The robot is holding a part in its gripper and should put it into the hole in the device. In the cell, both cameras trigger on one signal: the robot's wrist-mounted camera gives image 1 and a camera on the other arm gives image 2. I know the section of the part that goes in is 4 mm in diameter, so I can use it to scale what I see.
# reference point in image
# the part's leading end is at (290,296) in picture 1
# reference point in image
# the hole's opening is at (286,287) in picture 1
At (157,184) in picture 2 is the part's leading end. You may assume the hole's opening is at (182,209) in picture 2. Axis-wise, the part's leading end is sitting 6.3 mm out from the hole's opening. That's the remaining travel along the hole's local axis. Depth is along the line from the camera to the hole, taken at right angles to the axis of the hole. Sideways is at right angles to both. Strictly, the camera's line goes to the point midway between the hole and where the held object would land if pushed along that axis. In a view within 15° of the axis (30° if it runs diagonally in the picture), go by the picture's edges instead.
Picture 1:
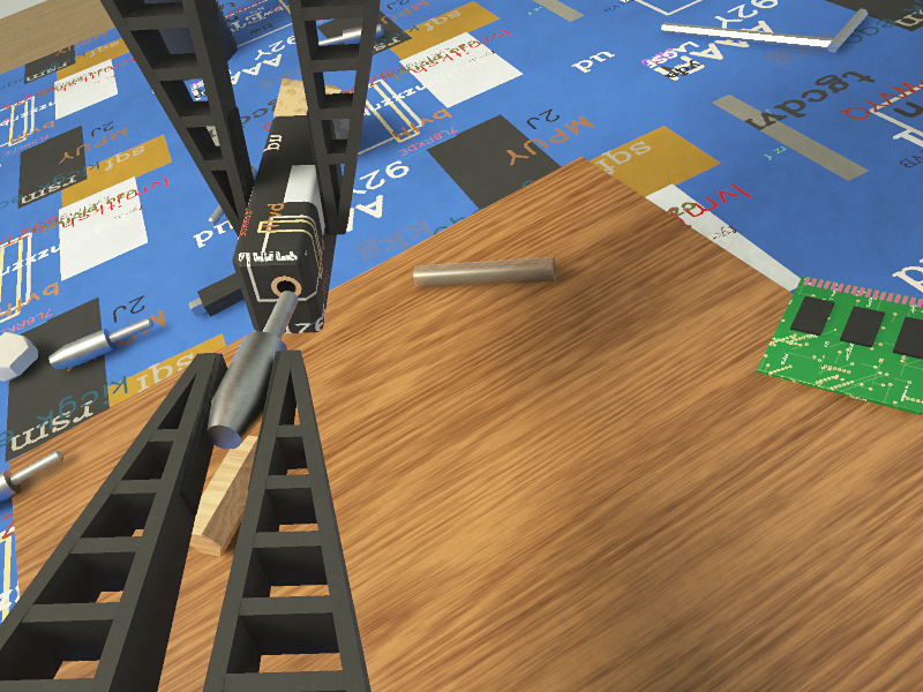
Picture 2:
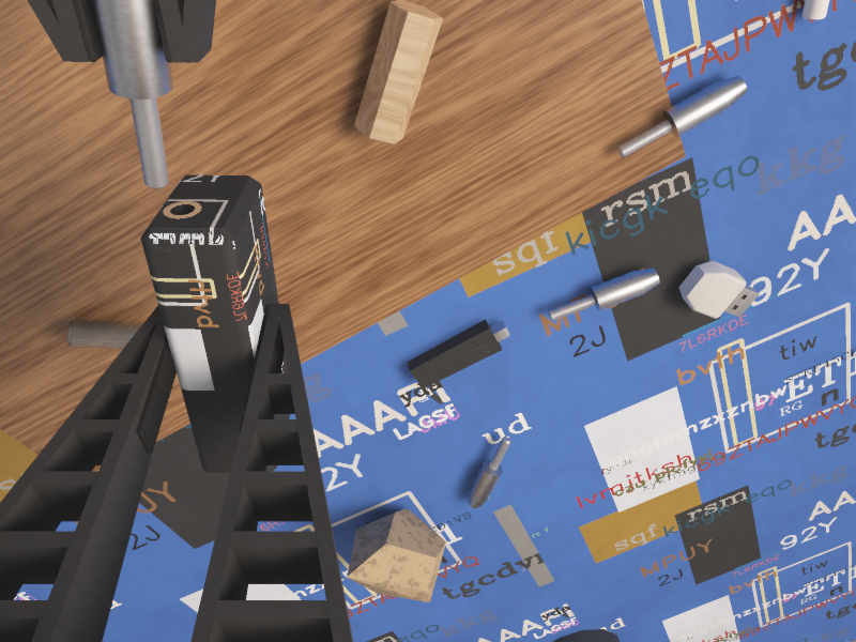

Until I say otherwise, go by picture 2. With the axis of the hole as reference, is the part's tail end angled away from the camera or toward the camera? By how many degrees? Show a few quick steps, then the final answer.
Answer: If it were straight, the part would be seen about 66° from end-on
It's seen about 57° from end-on
Its tail end leans 66 - 57 = 9° toward the camera, so its tip points away from the camera
So: 9° toward
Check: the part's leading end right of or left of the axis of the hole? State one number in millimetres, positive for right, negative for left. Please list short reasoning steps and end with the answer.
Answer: Tip at (157,184), hole at (182,209)
Gap along the axis ≈ 6.3 mm
Pushed straight in, it lands at (165,217)
Its miss has a component of 18.7 px left
Scale that way ≈ 5.88 px/mm
Offset = 18.7 / 5.88 = 3.2 mm
So: -3.2
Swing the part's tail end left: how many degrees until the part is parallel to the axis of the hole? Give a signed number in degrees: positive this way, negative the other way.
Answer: +4
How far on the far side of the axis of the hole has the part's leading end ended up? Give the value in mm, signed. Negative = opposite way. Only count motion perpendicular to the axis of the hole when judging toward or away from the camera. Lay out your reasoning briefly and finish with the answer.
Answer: Picture 2: tip at (157,184), hole at (182,209)
Picture 1: tip at (290,296), hole at (286,287)
Let g be the gap along the axis, d the offset away from picture 2's camera, and s the offset to the right in picture 2
s ≈ -3.2 mm
In picture 2 it looks 4.9 mm out along the axis: 0.9 g + 0.44 d + 0.01 s = 4.9
In picture 1 it looks 1.1 mm across the axis (right is positive): 0.67 d - 0.74 s = 1.1
Solving: g = 6.4 mm, d = -1.9 mm
So: -1.9
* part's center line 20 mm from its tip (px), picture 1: (262,356)
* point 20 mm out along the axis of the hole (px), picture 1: (273,352)
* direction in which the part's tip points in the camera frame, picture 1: [0.11, -0.64, 0.76]
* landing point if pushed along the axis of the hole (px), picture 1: (293,277)
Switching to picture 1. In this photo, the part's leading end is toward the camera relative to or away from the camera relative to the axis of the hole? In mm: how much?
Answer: 3.5 mm toward
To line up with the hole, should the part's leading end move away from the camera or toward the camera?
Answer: away
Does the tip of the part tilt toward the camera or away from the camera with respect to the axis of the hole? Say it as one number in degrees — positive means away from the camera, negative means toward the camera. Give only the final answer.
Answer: +4
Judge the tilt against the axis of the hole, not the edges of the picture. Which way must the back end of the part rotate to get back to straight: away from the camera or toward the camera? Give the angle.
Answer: Away from the camera, 4°
